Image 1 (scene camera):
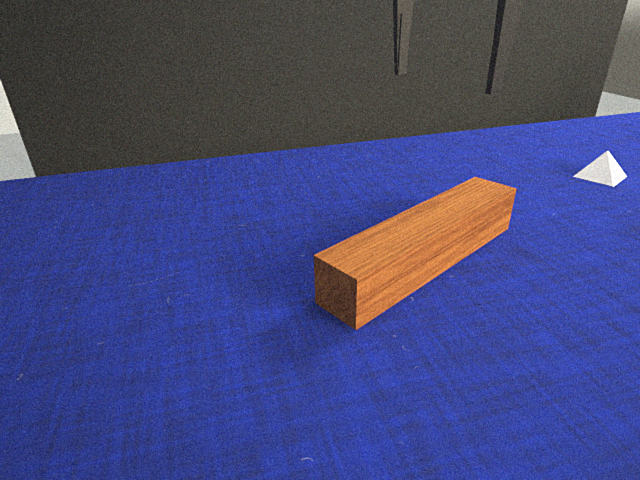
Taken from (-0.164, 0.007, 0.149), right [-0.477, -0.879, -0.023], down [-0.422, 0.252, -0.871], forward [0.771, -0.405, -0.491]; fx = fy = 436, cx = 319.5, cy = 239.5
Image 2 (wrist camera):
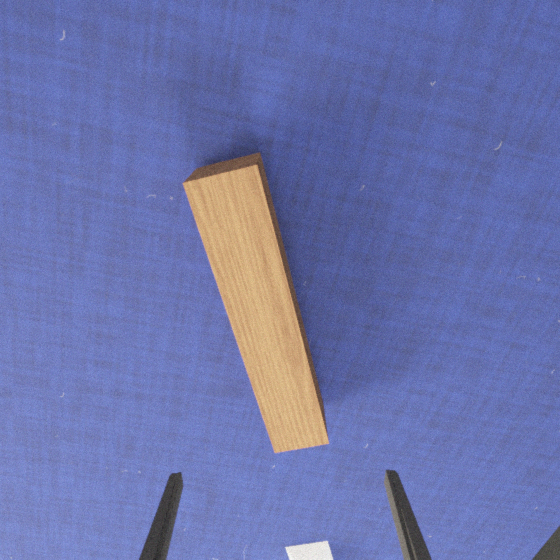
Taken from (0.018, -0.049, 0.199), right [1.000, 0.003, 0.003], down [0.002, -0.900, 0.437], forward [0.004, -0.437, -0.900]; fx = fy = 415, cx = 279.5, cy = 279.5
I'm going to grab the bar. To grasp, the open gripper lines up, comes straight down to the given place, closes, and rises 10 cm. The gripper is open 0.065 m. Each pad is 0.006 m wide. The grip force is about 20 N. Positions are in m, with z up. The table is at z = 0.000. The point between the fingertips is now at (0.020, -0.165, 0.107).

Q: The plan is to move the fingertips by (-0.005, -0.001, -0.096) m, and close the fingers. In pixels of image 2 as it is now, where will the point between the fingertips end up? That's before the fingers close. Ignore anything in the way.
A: (272, 322)

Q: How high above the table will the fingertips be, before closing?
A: 0.010 m

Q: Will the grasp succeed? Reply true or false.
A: true
